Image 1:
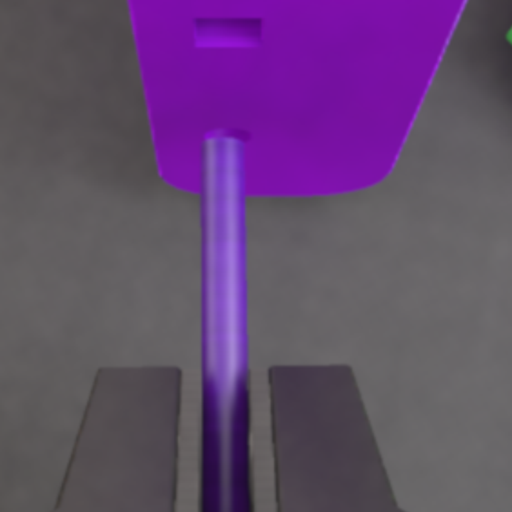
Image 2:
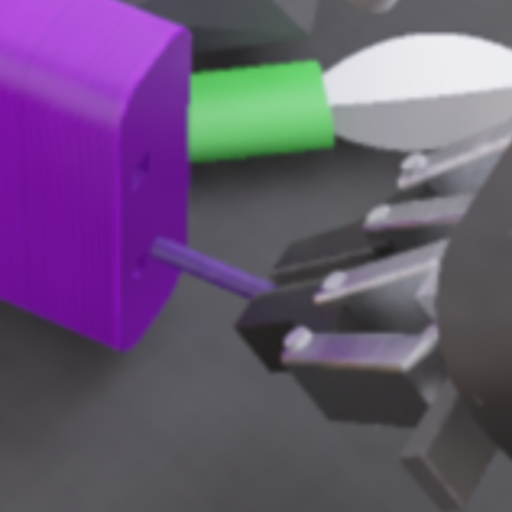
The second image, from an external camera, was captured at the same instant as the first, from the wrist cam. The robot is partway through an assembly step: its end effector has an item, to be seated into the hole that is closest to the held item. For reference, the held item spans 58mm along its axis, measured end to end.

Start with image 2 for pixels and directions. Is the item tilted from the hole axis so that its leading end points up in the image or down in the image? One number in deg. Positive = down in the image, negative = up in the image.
0

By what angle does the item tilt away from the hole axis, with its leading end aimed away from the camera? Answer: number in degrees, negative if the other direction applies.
0

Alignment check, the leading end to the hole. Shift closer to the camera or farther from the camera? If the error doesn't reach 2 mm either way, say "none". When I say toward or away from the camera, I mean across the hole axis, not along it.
Farther

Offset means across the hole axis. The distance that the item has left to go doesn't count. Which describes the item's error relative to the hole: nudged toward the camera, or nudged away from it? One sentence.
It's nudged toward the camera.
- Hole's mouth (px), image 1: (228, 136)
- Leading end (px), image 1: (222, 144)
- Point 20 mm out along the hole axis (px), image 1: (230, 313)
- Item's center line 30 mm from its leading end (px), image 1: (225, 441)
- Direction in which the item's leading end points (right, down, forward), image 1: [-0.01, -0.94, 0.35]
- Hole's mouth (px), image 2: (140, 265)
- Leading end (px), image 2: (156, 247)
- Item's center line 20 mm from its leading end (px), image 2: (247, 286)
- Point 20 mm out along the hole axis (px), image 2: (229, 303)
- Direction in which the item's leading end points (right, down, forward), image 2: [-0.89, -0.37, 0.27]
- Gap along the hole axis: 3.9 mm
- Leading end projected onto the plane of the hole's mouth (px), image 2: (138, 239)
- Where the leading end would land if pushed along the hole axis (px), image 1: (222, 109)
